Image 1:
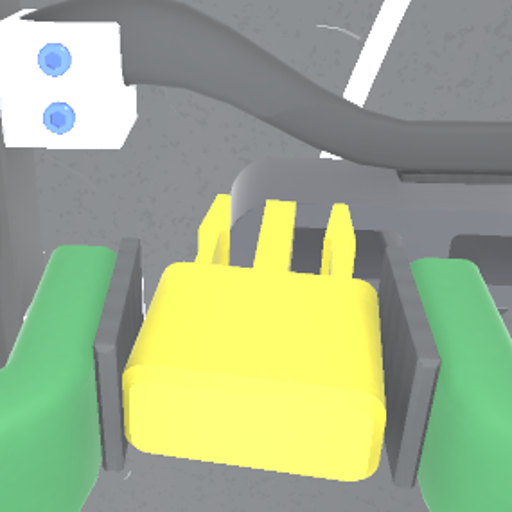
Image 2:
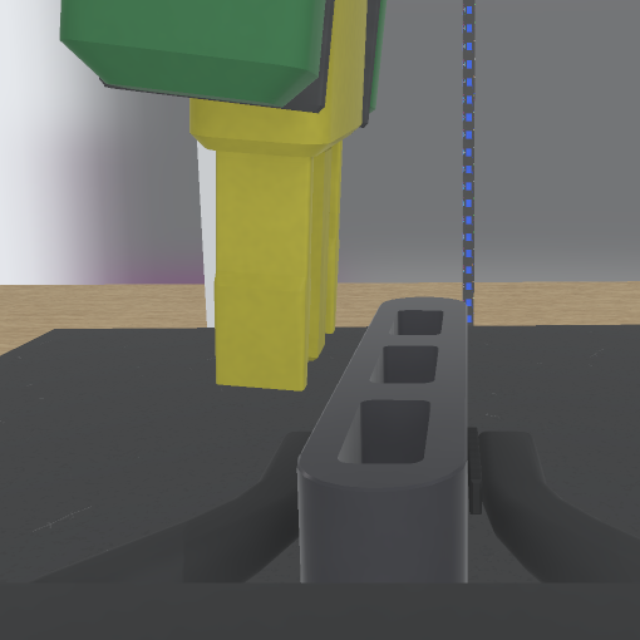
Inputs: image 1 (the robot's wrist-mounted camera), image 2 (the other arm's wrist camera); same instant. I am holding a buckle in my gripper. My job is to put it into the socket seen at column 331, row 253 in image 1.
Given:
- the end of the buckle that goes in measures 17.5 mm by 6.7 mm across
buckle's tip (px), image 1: [280, 223]
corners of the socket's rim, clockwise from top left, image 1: [266, 225], [402, 231], [396, 280], [263, 274]
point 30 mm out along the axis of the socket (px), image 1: [357, 385]
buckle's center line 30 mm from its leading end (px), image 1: [254, 383]
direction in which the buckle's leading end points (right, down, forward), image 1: [0.19, -0.45, 0.87]
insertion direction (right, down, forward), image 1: [0.10, -0.39, 0.92]
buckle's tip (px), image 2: [281, 353]
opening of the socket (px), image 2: [388, 428]
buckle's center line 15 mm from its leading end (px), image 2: [285, 176]
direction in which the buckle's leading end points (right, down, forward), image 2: [-0.08, 0.96, 0.27]
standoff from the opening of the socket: 9.2 mm
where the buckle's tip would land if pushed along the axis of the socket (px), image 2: [285, 456]
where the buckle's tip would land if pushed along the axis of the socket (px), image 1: [278, 195]

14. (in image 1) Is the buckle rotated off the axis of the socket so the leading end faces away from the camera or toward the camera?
toward

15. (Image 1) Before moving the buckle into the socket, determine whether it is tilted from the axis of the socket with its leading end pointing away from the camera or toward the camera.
toward

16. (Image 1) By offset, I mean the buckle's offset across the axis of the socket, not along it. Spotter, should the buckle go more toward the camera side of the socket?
No

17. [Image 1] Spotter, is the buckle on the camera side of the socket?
Yes

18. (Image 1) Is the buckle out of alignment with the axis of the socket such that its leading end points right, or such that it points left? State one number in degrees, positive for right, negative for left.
6

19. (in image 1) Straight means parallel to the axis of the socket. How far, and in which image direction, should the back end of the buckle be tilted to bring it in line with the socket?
6° to the right

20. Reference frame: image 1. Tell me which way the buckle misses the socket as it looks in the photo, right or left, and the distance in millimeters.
Left, 6.0 millimeters

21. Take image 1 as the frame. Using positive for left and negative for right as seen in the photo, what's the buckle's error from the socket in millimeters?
+6.0 mm

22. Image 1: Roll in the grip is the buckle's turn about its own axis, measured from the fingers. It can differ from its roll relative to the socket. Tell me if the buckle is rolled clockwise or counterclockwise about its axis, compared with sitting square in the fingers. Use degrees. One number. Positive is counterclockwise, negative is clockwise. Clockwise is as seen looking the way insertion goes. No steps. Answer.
0

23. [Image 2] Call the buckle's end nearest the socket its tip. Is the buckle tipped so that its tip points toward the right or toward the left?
Its tip points toward the left.

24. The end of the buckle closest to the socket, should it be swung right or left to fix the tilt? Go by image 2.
It should be swung right.
